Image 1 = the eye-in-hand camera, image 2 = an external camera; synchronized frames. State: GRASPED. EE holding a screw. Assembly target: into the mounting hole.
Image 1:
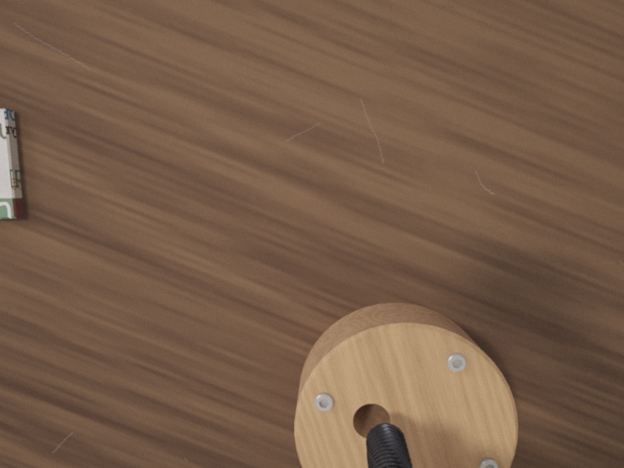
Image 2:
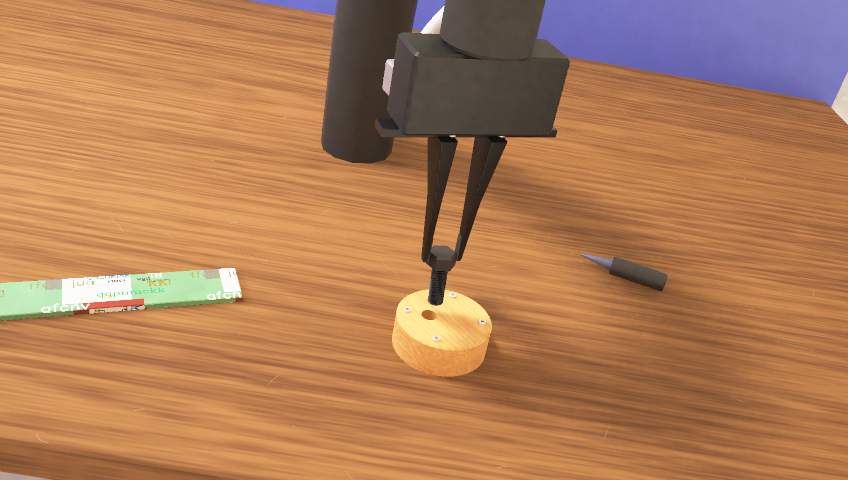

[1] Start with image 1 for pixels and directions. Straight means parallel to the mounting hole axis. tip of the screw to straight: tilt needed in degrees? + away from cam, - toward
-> -2.4°
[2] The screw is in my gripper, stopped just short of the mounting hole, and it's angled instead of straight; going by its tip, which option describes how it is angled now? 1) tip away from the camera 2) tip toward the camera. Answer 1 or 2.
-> 1
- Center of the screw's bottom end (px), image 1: (385, 441)
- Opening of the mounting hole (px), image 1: (371, 421)
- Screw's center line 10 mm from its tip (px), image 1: (388, 460)
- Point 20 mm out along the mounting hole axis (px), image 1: (378, 458)
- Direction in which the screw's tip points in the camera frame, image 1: [0.07, -0.07, 1.00]
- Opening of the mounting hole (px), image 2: (429, 315)
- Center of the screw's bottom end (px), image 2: (435, 301)
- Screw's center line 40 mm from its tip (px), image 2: (441, 256)
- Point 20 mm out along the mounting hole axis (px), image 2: (433, 293)
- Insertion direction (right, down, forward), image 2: [-0.16, 0.83, 0.53]
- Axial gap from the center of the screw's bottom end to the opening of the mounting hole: 12.2 mm
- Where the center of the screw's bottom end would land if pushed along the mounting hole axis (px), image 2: (432, 314)
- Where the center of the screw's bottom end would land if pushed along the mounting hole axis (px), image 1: (380, 420)
